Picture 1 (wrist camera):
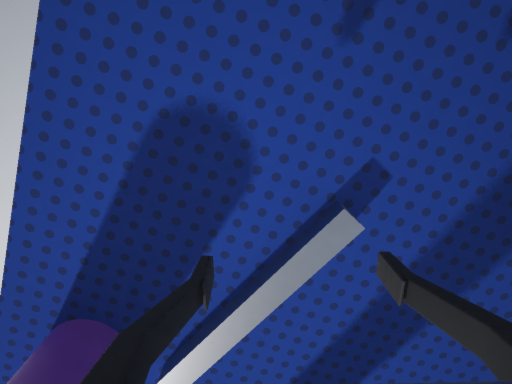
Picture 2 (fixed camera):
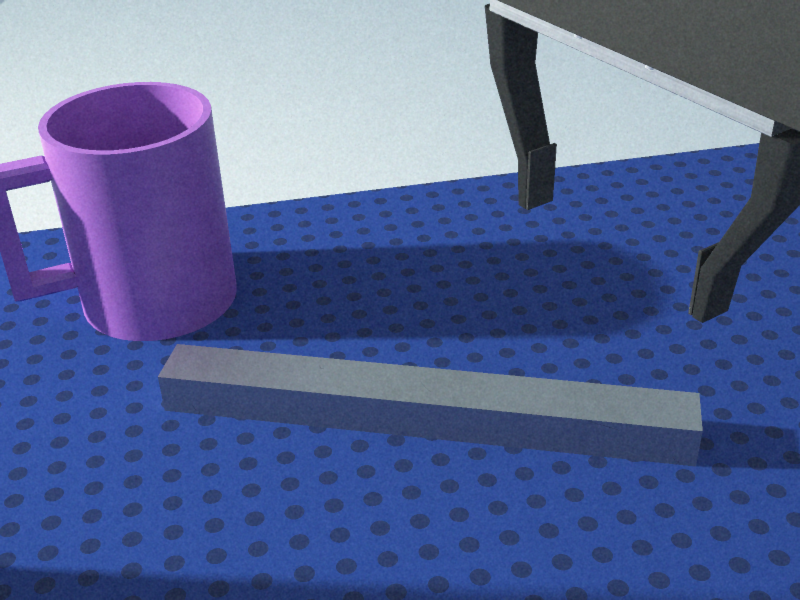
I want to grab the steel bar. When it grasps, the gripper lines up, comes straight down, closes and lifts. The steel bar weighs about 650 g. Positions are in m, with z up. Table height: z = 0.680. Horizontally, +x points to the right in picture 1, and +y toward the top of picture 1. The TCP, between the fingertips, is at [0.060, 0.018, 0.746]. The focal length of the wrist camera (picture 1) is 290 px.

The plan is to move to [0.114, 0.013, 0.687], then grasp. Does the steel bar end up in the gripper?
No.
